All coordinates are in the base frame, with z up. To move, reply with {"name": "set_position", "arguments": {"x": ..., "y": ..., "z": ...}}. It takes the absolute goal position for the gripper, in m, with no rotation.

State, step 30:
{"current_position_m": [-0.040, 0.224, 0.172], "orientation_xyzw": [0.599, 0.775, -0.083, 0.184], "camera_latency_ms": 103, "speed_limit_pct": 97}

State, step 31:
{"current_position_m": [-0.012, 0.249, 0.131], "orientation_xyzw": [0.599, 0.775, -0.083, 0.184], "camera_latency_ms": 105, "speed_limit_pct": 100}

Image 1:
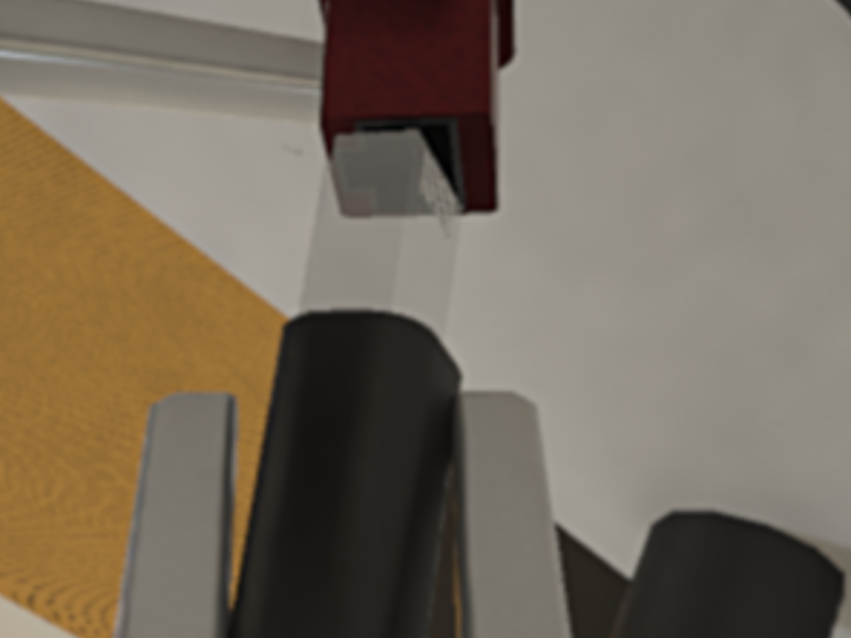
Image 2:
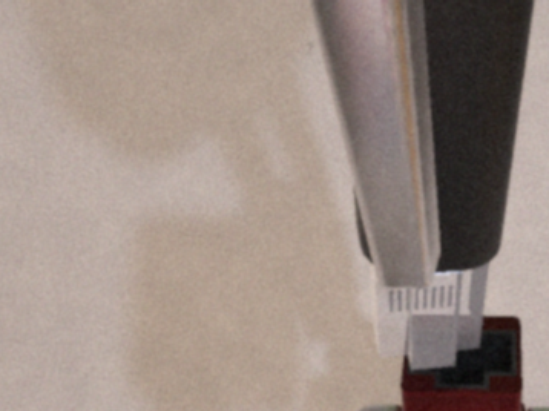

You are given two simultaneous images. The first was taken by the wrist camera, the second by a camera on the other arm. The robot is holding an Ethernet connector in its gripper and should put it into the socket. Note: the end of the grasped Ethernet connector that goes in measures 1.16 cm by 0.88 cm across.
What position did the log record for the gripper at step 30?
[-0.040, 0.224, 0.172]

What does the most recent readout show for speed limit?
100%
